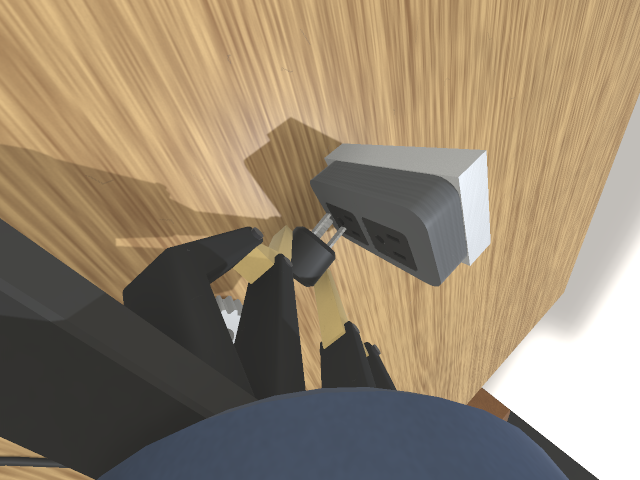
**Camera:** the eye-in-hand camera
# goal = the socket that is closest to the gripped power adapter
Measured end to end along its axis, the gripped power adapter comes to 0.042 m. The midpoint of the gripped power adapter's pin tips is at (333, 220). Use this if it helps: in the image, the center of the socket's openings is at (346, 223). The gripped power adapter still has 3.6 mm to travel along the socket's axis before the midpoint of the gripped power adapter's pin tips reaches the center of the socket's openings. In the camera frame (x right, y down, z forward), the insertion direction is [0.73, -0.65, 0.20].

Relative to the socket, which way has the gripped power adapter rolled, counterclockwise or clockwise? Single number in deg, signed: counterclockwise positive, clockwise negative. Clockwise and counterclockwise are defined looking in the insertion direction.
21

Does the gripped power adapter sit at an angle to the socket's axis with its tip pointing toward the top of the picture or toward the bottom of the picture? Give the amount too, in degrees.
up, 9°

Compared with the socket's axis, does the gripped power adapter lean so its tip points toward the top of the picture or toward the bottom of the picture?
up

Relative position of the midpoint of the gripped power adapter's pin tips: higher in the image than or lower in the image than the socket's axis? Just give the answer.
higher

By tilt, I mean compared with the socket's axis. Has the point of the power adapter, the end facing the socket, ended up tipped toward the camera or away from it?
Toward the camera

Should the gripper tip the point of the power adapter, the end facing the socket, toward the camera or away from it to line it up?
Away from it

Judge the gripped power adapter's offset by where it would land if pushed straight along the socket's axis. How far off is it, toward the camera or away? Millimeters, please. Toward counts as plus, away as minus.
-3.0 mm

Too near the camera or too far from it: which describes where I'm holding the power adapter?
Too far from it.
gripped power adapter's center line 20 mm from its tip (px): (313, 245)
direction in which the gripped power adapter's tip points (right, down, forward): [0.63, -0.77, 0.07]
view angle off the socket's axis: 71°
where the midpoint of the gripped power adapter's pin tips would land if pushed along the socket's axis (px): (337, 216)
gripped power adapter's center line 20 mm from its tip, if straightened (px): (309, 241)
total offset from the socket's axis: 7.5 mm
